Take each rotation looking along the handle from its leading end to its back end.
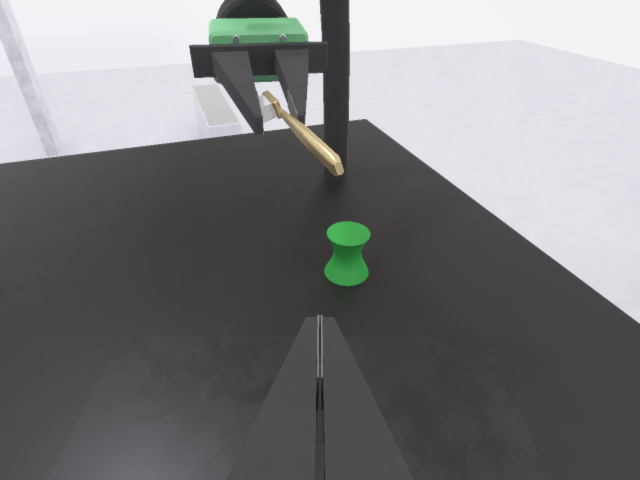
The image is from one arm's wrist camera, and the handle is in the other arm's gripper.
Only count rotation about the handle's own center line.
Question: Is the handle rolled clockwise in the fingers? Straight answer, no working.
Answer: no
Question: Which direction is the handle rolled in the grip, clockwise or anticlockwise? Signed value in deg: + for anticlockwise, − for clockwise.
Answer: +20
